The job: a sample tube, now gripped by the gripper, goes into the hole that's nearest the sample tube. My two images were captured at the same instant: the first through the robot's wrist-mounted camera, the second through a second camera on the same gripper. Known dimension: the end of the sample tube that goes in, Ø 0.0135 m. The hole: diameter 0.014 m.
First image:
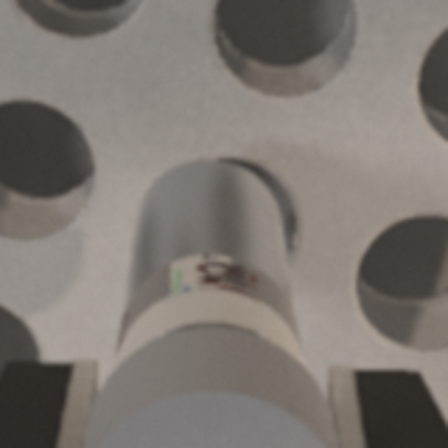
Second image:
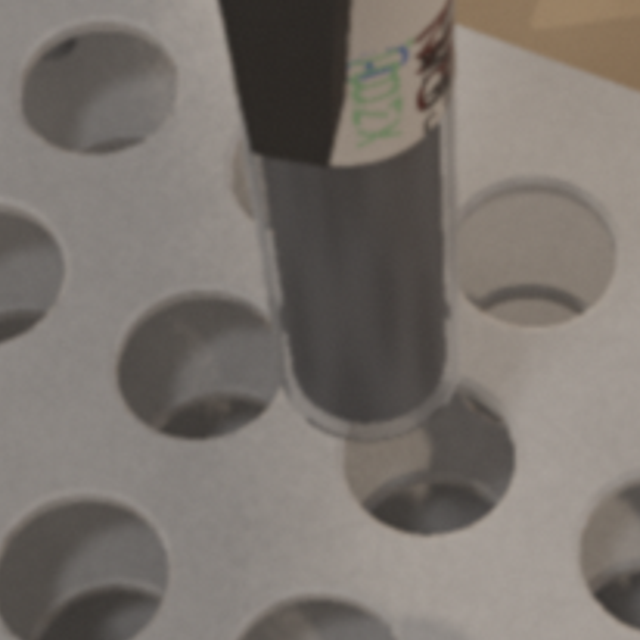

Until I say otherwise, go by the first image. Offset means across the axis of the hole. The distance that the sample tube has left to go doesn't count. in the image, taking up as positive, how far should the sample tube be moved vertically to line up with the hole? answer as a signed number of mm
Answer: -3.8 mm
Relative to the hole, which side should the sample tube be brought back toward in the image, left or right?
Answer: Right
